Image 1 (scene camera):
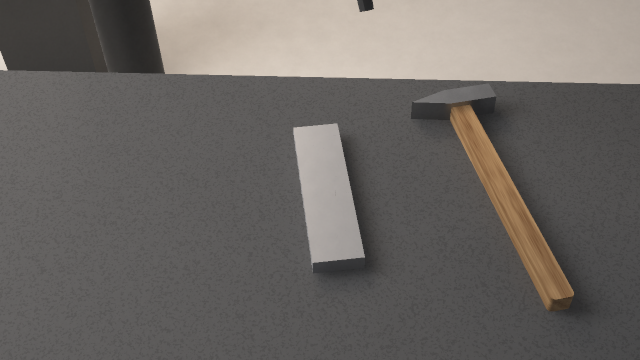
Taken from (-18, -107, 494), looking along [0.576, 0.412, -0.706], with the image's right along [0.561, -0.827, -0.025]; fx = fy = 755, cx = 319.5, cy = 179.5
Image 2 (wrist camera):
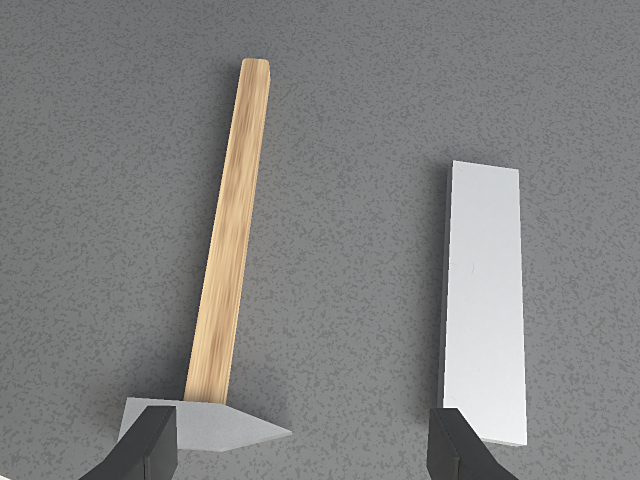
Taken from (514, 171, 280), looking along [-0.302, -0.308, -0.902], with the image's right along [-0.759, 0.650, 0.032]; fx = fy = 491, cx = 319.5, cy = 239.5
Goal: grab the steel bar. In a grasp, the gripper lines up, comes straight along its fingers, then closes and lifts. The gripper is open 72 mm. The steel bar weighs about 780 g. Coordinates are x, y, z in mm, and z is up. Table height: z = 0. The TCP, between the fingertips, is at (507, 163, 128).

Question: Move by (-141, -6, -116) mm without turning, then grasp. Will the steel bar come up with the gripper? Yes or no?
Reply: Yes

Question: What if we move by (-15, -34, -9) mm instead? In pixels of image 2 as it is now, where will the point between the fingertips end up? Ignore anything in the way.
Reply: (274, 323)

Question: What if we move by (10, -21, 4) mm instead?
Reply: (230, 402)

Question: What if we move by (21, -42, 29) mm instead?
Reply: (131, 347)
